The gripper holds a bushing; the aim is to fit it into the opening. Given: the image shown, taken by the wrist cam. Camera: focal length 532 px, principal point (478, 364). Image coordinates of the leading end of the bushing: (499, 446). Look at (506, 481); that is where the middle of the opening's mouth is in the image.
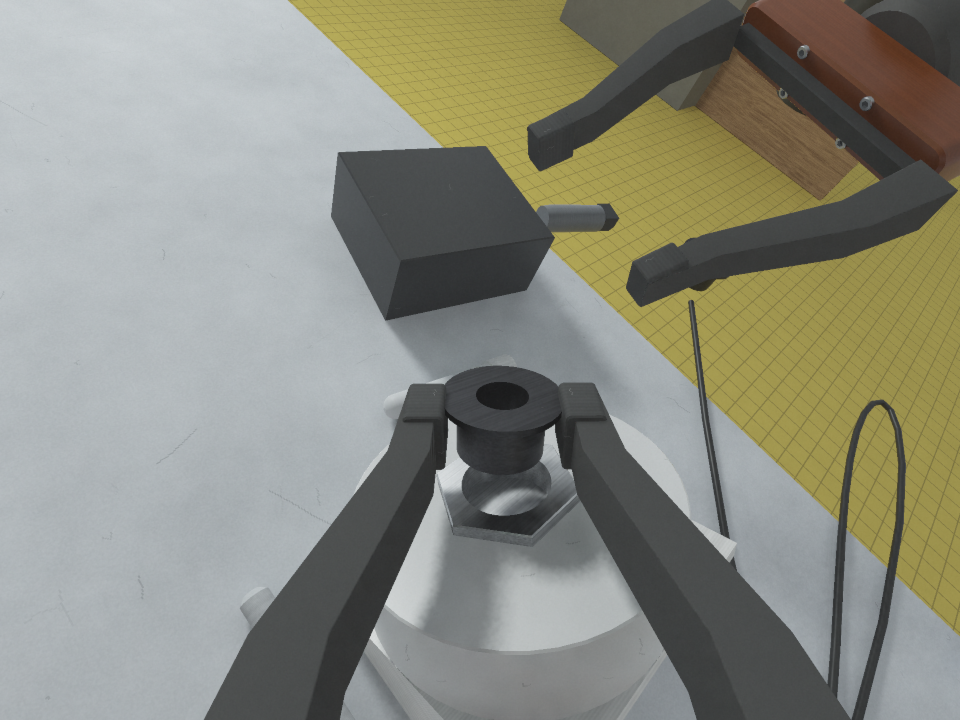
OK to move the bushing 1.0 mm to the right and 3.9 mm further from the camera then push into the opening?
Not yet. That move goes the wrong way. Swing the bushing's back end 6° to the left and 3° nearer to the camera, pivoting on its leading end. Shift the bushing 1.0 mm to the right and 3.9 mm nearer to the camera. Then guide it straight in.
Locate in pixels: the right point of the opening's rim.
(551, 477)
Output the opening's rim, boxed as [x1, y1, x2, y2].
[461, 451, 551, 515]
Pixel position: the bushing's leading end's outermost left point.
(456, 445)
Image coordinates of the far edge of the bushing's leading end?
(497, 421)
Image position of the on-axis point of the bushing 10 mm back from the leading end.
(501, 417)
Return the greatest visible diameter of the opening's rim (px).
90
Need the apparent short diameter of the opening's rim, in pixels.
63
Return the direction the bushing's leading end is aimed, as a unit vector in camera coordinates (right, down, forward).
[-0.02, 0.88, 0.48]
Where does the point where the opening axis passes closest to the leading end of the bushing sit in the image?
(503, 455)
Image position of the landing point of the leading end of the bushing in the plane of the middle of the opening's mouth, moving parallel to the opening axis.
(501, 472)
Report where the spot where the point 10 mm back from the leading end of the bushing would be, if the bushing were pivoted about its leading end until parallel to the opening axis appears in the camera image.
(497, 418)
